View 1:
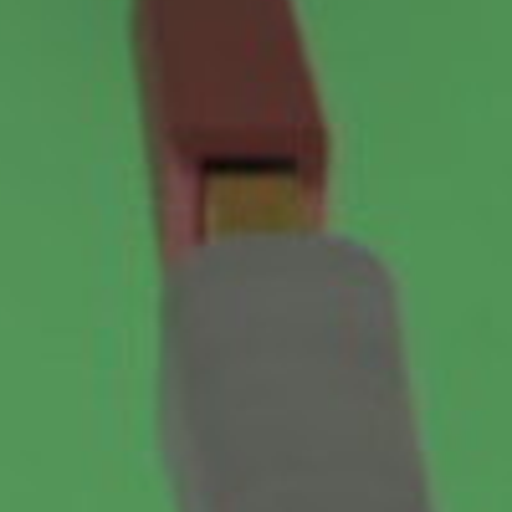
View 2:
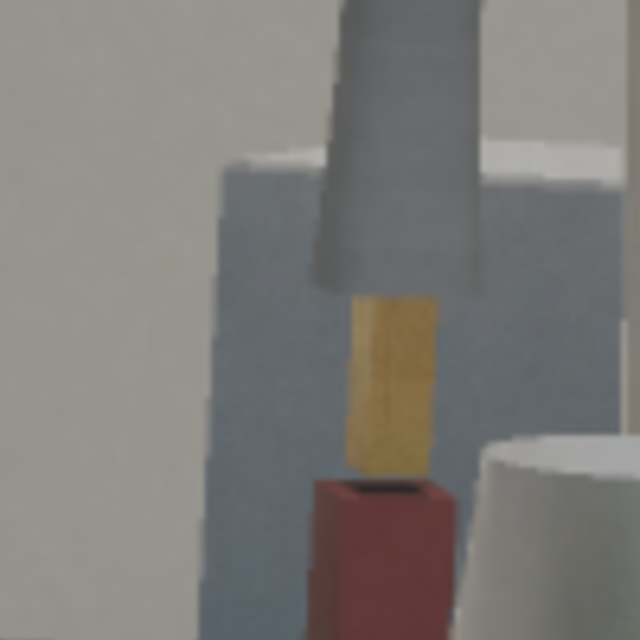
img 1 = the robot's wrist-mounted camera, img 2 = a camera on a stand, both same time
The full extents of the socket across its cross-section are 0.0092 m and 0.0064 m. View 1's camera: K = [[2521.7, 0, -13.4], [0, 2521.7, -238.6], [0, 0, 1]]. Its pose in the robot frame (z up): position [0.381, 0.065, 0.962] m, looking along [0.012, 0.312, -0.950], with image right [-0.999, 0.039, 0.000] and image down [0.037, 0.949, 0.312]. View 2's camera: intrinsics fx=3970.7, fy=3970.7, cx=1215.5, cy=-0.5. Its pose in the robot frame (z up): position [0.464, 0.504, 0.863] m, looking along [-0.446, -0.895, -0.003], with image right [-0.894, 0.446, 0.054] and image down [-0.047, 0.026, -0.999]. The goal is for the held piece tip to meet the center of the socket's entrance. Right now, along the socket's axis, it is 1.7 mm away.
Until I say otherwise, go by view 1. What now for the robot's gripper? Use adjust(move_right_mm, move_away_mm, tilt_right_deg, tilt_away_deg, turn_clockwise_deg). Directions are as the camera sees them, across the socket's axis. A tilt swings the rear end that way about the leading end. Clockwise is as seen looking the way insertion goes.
adjust(0.0, 0.0, 0, 0, 0)
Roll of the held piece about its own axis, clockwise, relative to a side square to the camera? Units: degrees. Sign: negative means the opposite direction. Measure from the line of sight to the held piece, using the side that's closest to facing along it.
12
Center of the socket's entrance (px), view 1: (245, 219)
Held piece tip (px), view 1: (248, 232)
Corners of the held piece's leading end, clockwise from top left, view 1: (207, 176), (292, 176), (288, 288), (204, 288)
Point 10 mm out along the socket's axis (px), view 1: (261, 297)
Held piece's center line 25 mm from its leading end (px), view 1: (292, 451)
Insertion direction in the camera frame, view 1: [0.00, -0.31, 0.95]
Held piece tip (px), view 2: (386, 470)
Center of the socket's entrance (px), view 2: (385, 489)
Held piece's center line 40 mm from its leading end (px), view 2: (409, 34)
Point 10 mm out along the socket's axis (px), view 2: (391, 380)
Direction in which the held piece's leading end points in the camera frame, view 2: [-0.05, 1.00, 0.00]
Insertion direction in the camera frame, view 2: [-0.05, 1.00, 0.00]
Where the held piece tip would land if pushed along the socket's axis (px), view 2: (385, 489)
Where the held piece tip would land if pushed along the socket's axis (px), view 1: (245, 219)
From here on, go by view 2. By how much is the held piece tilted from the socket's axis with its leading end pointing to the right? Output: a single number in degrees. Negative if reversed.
0
